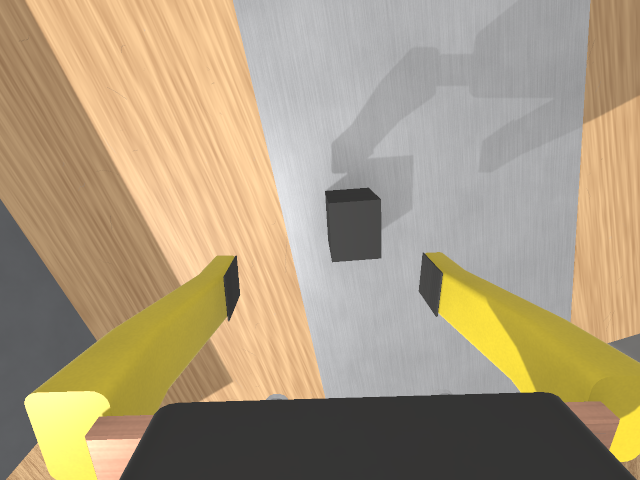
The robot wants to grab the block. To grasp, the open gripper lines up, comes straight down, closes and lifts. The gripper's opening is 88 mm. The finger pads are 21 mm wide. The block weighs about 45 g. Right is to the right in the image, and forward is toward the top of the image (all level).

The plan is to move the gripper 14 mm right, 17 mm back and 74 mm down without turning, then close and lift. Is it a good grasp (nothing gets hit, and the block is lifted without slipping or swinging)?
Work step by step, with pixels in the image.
Open fingertips: (281, 253) and (404, 251)
Their height above the table: 15 mm
Way in: clear.
The fingers overlap it by 27 mm from their tips.
Width at the pads: 30 mm
Once gripped, the pads press on it head-on.
Weight: about 45 g
Center of mass: (351, 222), 18 mm horizontally from the middle of where it's gripped
The pads can hold that.
Answer: Yes
